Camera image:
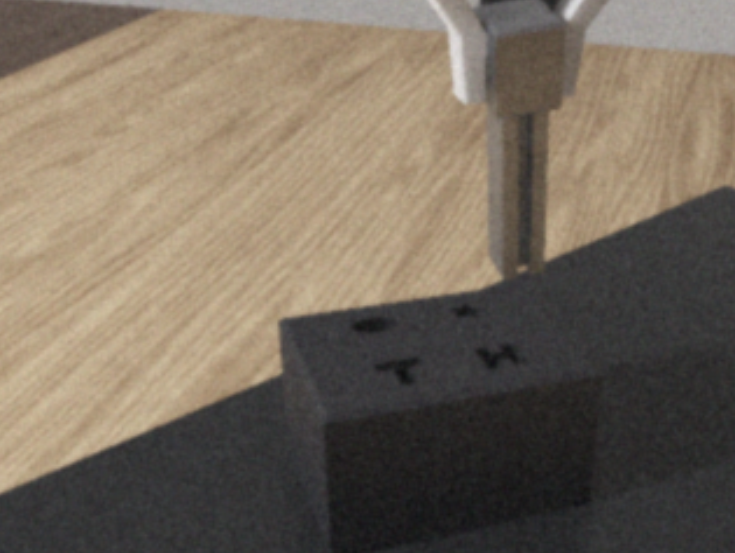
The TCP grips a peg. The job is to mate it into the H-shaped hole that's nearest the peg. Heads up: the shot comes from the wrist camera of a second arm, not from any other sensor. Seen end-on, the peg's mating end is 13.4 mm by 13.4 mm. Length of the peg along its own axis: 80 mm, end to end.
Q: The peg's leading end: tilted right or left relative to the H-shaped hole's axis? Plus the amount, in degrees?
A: 2° right
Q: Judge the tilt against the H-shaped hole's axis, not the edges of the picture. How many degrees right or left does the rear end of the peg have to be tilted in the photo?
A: 2° right.
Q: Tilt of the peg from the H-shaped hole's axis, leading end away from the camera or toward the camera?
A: away
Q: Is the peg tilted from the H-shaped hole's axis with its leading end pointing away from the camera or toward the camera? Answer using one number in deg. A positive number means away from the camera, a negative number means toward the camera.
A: 12
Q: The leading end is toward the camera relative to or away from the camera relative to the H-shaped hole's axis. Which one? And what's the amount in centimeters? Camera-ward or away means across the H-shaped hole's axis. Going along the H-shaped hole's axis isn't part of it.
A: 0.22 cm toward
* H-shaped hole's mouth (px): (500, 355)
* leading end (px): (516, 263)
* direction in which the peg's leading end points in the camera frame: [0.01, 0.75, 0.66]
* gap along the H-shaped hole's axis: 3.42 cm
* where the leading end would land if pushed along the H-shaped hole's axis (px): (512, 359)
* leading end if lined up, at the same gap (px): (504, 259)
